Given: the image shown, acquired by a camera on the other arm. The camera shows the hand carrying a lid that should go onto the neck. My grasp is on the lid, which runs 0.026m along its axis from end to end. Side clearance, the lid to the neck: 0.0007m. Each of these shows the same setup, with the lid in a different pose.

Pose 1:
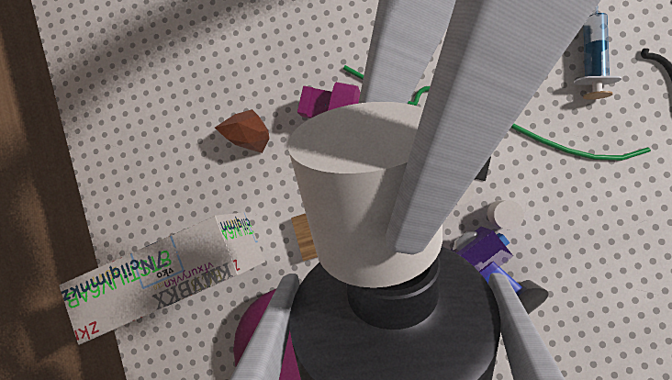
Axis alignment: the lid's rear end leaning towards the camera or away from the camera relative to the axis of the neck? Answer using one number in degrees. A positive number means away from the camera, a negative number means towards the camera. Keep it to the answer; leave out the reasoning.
-5
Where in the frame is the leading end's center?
(378, 236)
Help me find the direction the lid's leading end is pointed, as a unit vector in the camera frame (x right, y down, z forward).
[0.11, 0.84, 0.53]

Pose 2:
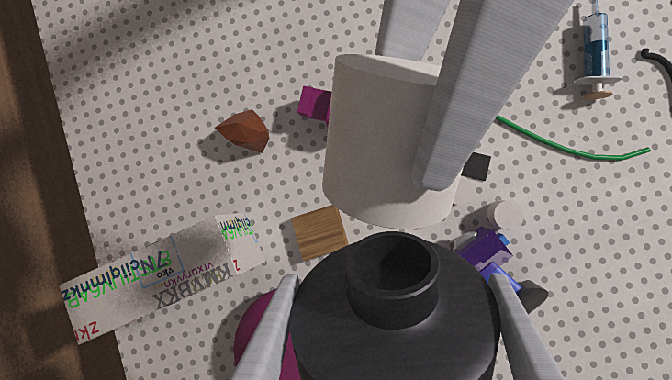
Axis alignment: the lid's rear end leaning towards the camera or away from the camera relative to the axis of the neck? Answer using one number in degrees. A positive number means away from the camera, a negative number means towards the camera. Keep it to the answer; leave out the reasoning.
3
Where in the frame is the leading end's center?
(386, 191)
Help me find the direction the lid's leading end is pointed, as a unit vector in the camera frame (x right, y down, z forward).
[-0.15, 0.90, 0.42]

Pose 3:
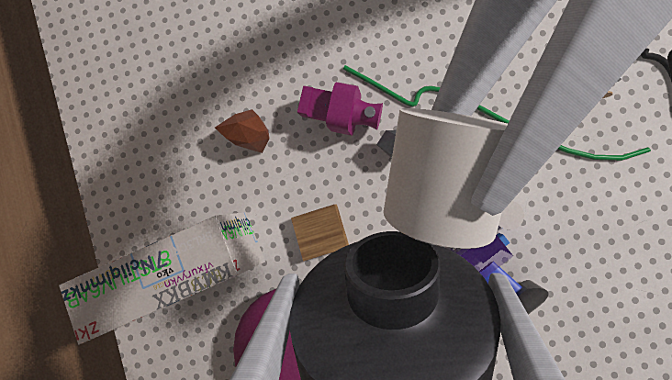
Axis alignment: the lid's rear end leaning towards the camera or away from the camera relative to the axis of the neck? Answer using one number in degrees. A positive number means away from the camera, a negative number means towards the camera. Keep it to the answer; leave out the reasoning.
13
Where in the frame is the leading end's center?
(437, 221)
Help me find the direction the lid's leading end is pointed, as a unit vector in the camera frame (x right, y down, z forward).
[-0.14, 0.95, 0.26]

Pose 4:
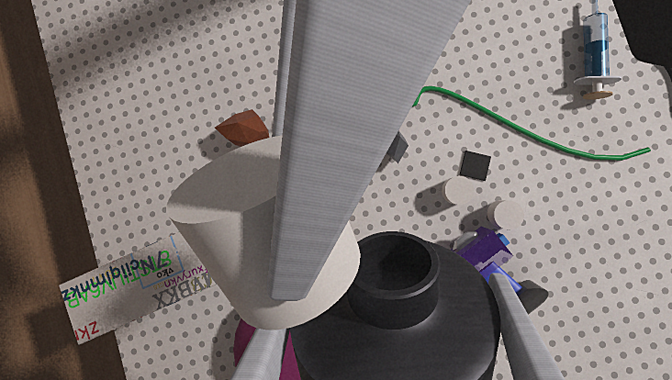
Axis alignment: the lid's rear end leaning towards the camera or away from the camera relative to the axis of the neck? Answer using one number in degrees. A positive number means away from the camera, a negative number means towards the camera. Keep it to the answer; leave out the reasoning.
-1
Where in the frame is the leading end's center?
(298, 271)
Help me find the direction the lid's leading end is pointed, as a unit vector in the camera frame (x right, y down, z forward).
[0.26, 0.83, 0.49]

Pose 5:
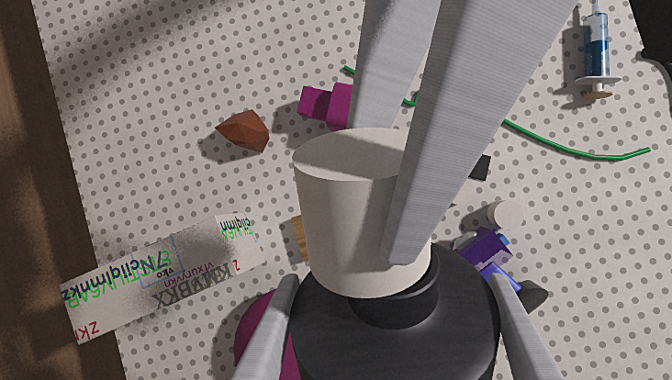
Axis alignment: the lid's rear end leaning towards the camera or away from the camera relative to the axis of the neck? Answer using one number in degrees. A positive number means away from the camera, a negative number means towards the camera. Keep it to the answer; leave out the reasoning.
3
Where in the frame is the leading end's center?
(369, 253)
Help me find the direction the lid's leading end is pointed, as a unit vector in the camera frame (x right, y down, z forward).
[0.05, 0.90, 0.42]

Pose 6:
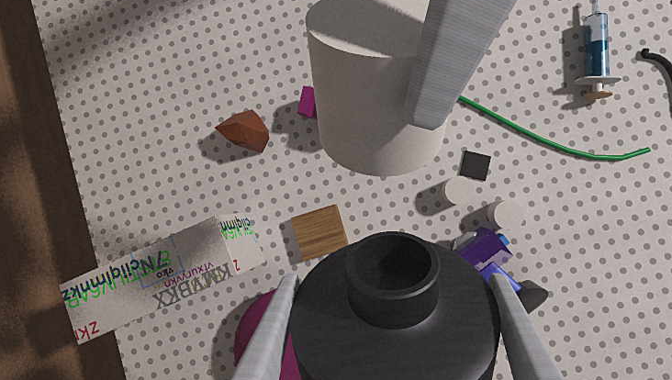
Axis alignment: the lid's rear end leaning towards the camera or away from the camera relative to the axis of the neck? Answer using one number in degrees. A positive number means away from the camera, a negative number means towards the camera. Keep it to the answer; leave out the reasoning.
-19
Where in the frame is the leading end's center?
(381, 132)
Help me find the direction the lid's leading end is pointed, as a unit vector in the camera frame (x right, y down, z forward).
[-0.02, 0.68, 0.73]

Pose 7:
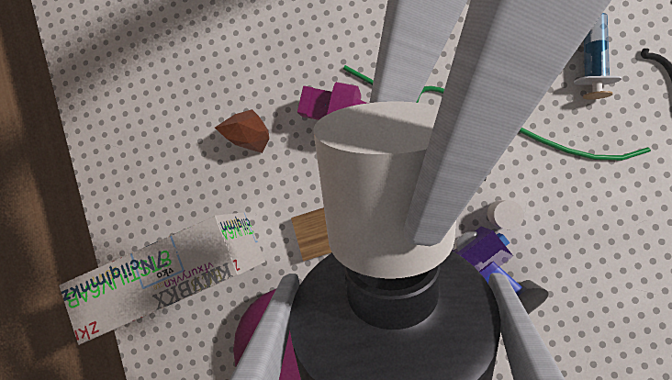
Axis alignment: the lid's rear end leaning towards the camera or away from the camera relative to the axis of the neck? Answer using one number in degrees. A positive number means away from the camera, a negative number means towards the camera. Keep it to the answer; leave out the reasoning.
0
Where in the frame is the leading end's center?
(390, 233)
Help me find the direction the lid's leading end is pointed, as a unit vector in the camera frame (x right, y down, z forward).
[0.05, 0.88, 0.46]

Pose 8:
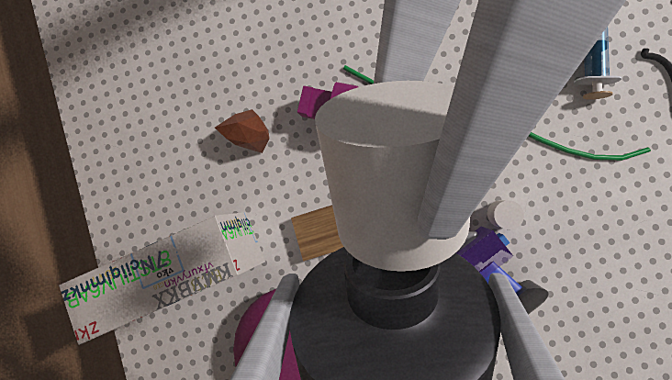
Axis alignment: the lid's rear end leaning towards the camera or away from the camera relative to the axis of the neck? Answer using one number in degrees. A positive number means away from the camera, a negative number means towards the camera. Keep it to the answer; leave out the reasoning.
-5
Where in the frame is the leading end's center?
(402, 220)
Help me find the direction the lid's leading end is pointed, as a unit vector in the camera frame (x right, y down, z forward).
[0.10, 0.84, 0.54]
